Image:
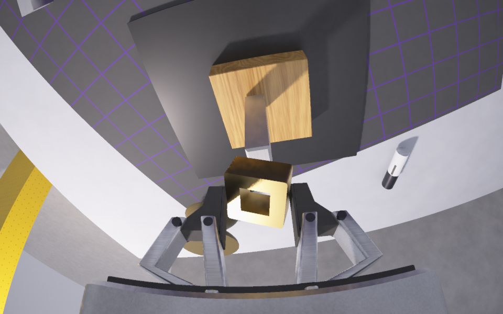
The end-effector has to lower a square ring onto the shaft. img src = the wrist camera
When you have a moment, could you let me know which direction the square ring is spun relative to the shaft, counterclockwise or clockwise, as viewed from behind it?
Clockwise

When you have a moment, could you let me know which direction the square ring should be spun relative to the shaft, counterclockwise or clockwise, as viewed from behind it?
Counterclockwise

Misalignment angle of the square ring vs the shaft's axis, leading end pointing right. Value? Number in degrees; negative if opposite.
17

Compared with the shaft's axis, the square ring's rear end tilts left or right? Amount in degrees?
17° left

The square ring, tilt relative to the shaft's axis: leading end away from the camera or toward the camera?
Away
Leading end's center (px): (263, 183)
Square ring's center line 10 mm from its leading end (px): (258, 194)
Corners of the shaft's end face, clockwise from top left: (247, 152), (267, 148), (270, 162), (251, 165)

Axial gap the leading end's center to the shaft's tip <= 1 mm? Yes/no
No
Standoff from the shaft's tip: 21.7 mm
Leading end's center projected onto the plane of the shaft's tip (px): (261, 156)
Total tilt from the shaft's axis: 22°
